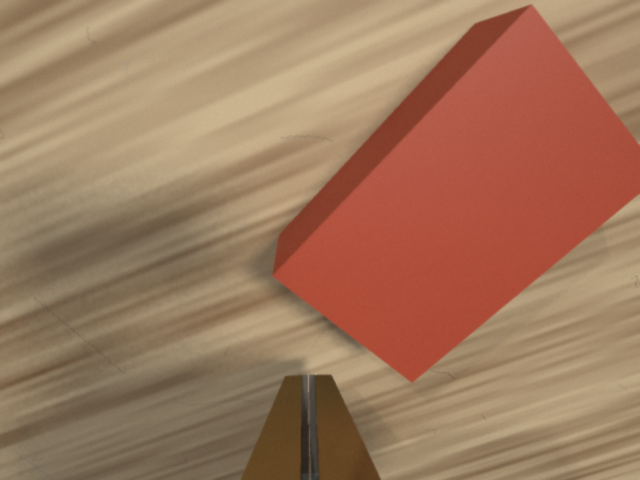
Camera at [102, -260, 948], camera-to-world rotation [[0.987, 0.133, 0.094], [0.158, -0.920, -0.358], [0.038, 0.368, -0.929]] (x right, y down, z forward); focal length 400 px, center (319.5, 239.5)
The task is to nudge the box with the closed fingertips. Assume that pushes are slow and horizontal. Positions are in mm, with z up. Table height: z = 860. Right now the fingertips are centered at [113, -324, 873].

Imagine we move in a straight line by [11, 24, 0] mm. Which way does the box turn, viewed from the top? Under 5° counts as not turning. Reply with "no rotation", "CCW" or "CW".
no rotation
